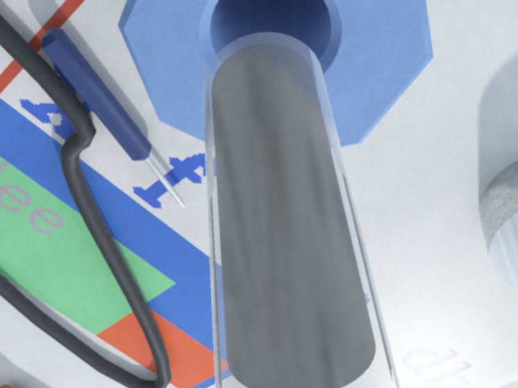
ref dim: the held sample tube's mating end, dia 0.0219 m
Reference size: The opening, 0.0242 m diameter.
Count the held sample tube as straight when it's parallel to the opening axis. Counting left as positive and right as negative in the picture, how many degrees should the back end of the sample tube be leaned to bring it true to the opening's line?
7°
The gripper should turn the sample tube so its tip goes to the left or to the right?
So the tip goes to the right.
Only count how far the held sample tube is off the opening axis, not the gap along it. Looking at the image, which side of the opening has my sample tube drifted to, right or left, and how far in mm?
Left, 0.6 mm
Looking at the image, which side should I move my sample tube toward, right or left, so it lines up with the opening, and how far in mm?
Right, 0.6 mm
